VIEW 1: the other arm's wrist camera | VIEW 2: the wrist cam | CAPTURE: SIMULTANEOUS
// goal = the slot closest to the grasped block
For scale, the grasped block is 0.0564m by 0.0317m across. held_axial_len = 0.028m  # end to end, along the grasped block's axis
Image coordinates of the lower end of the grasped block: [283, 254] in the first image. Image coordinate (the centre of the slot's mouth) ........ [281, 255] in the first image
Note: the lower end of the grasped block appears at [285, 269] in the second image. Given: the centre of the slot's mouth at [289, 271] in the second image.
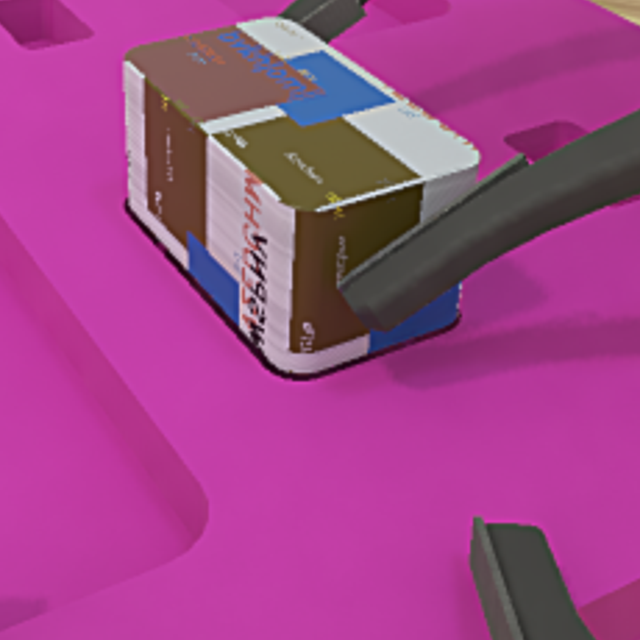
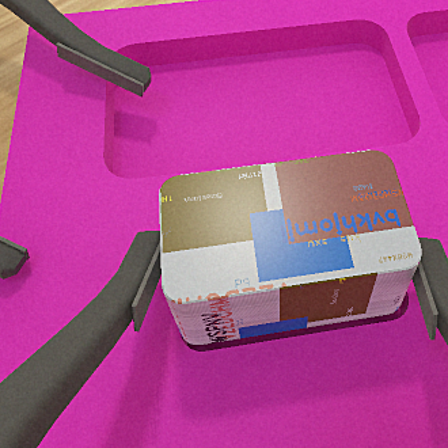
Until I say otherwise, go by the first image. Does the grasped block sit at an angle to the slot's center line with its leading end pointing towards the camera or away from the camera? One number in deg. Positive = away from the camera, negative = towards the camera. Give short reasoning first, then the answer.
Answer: Leading end at [283, 254]
20 mm back along its center line: [287, 144]
If it were straight, that would be at [287, 145]
The difference has a component of 0.3 px away from the camera
At about 3.22 px/mm, that's 0.3 / 3.22 = 0.1 mm
Its tail end leans asin(0.1 / 20) = 0° that way
So: 0
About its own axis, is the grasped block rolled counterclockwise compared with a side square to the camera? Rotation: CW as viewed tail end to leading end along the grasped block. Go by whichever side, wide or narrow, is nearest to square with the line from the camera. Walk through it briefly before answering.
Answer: Across its leading end, its midline runs from [195, 280] to [365, 229]
Square to the camera, that would run from [184, 250] to [381, 258]
So it's rolled about 32° counterclockwise
So: Yes
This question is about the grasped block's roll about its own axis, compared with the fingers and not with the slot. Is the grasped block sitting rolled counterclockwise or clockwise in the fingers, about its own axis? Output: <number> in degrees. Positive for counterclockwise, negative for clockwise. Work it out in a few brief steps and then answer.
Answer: Across its leading end, its midline runs from [195, 280] to [365, 229]
Square in the fingers, that would run from [188, 270] to [373, 238]
So it's rolled about 11° counterclockwise
So: 11
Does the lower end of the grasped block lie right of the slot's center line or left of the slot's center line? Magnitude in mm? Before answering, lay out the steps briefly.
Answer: Leading end at [283, 254], slot at [281, 255]
Gap along the axis ≈ 0.9 mm
Pushed straight in, it lands at [282, 258]
Its miss has a component of 1.3 px right
Scale that way ≈ 6.19 px/mm
Offset = 1.3 / 6.19 = 0.2 mm
So: 0.2 mm right
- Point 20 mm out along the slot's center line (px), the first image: [285, 147]
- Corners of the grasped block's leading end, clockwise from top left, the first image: [119, 197], [278, 155], [470, 319], [289, 383]
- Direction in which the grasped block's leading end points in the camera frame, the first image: [-0.01, 0.82, 0.57]
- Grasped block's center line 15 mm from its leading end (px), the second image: [286, 244]
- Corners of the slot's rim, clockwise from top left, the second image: [175, 230], [380, 201], [414, 316], [181, 355]
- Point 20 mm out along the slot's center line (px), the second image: [289, 236]
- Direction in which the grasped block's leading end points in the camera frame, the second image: [-0.01, 0.61, 0.79]
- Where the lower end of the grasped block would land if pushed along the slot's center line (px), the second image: [285, 271]
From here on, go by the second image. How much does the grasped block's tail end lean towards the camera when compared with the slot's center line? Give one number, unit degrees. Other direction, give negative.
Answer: 0
